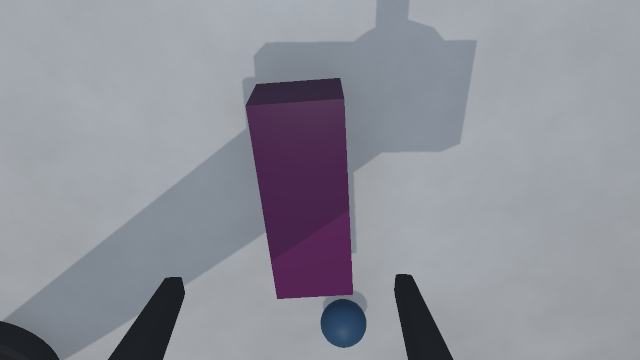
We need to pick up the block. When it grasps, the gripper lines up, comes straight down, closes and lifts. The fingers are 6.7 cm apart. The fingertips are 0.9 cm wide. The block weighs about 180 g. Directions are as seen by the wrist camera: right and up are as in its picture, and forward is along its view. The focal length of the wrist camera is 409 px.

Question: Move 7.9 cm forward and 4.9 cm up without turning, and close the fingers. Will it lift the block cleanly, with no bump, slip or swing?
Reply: Yes
